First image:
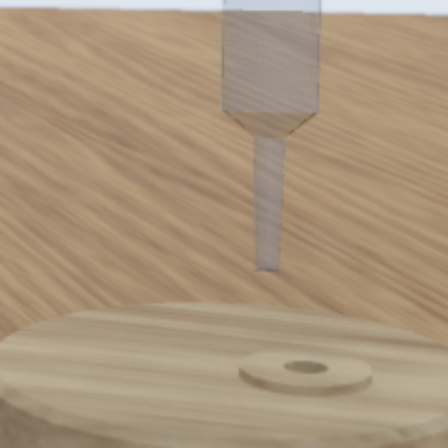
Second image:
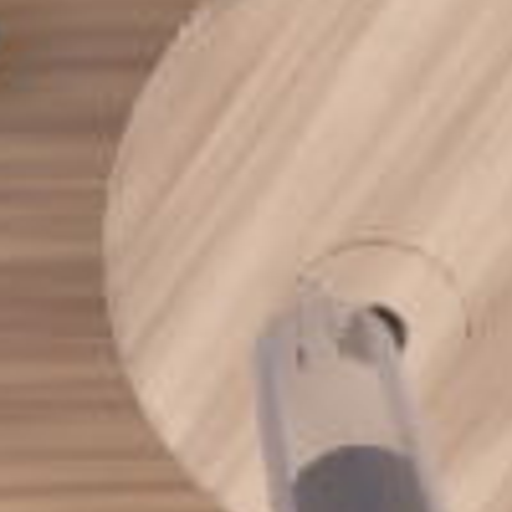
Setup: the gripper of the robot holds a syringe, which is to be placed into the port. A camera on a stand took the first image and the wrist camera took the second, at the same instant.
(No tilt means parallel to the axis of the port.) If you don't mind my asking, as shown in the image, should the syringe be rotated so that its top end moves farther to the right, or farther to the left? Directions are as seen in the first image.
Its top end should move 2° farther to the right.
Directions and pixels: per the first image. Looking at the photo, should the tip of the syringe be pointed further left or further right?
It should be pointed further left.
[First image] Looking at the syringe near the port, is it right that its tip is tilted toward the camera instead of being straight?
Yes
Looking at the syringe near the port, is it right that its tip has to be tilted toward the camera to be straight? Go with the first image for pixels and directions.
No
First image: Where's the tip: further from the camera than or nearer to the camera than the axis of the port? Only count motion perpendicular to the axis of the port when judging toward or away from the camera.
Nearer
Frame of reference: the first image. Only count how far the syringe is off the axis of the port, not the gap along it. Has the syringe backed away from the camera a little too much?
No
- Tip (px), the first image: (267, 270)
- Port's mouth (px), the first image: (306, 367)
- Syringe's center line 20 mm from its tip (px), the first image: (270, 102)
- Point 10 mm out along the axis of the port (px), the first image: (310, 290)
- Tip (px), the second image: (307, 293)
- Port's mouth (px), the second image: (375, 335)
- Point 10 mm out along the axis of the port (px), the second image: (370, 371)
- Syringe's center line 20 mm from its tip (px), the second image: (325, 373)
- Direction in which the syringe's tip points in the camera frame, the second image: [-0.26, -0.34, 0.90]
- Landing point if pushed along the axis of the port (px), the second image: (318, 247)
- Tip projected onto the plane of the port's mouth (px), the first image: (261, 382)
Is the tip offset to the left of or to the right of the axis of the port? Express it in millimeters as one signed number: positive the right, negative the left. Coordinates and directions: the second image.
-6
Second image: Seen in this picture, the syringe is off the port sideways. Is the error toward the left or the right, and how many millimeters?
Toward the left, 6 mm
